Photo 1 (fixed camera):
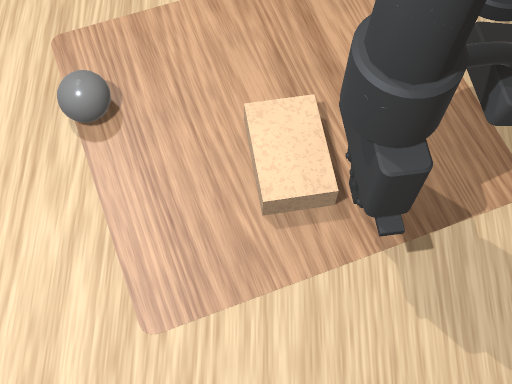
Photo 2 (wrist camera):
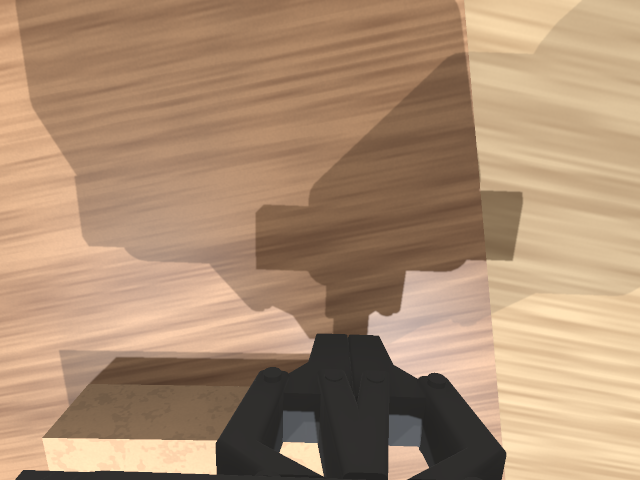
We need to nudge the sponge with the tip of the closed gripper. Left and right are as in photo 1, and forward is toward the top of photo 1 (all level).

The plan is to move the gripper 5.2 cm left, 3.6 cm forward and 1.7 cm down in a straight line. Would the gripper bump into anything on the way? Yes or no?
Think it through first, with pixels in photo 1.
Path of the gripper's tip: (359, 192) to (292, 163)
Height above the table: 1.1 cm to -0.6 cm
After 1.6 cm, a finger hits the sponge at (338, 190).
Answer: Yes
